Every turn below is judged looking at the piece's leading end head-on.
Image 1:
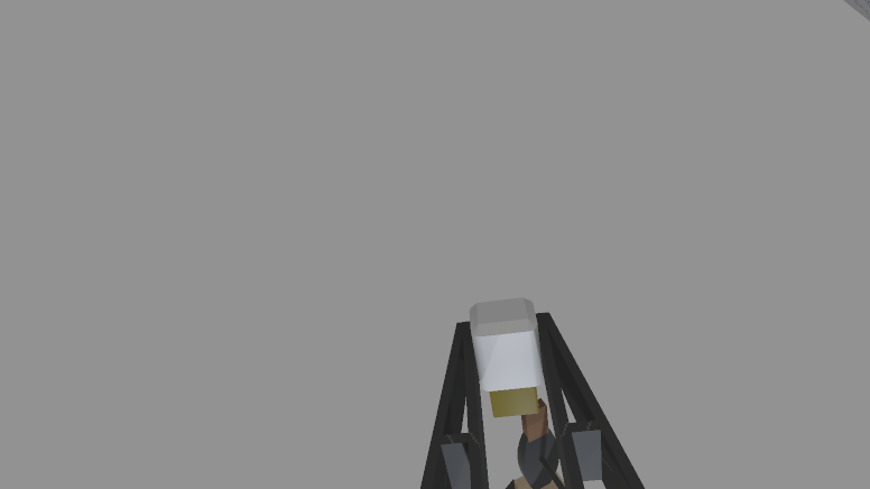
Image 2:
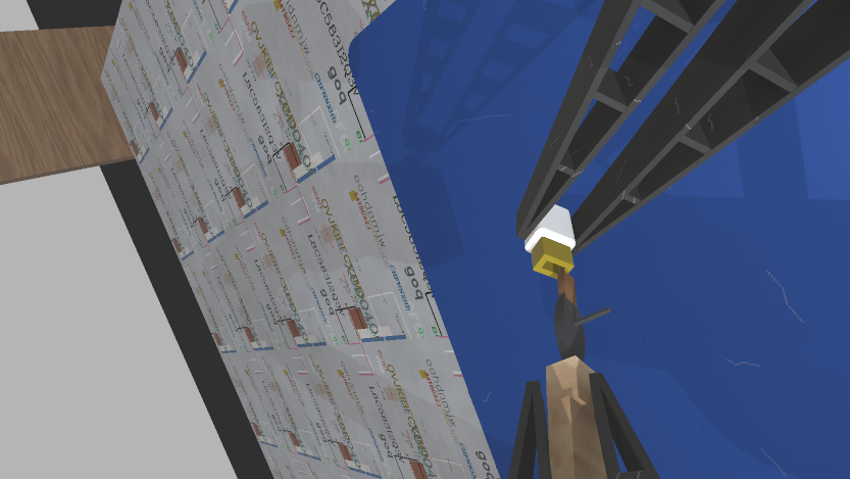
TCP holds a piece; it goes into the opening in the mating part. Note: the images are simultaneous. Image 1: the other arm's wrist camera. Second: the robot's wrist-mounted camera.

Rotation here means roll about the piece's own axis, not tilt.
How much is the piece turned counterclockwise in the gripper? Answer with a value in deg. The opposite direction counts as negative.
-29
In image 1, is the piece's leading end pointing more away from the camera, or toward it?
Toward
